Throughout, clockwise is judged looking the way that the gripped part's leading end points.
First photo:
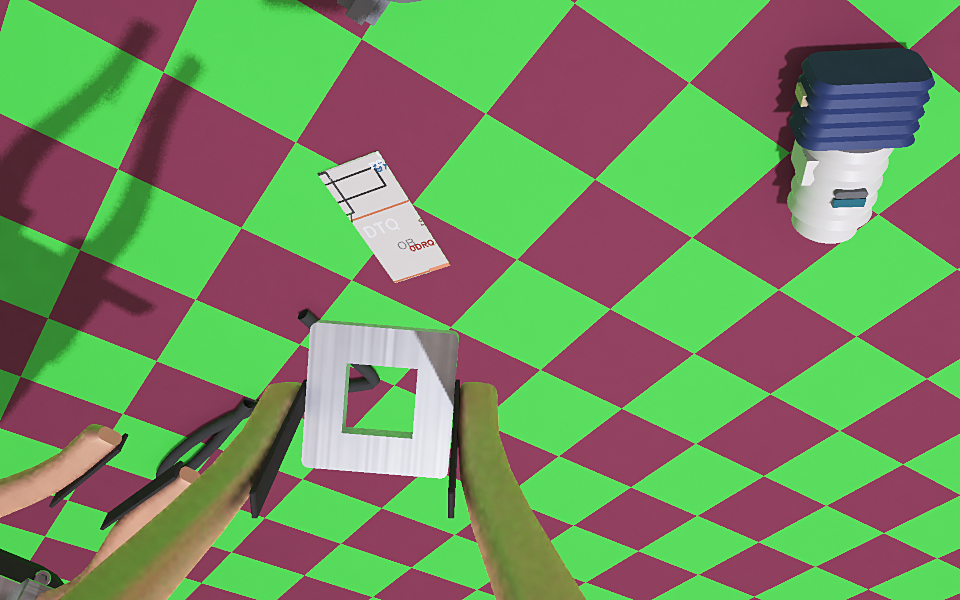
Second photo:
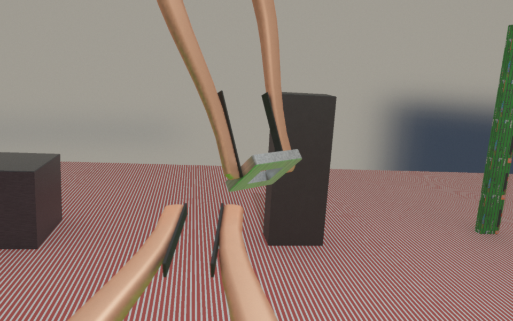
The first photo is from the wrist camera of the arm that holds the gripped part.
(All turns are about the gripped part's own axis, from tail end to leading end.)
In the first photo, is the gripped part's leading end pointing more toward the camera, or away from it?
Away
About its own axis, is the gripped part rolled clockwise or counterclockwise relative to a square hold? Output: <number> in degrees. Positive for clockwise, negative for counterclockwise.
5
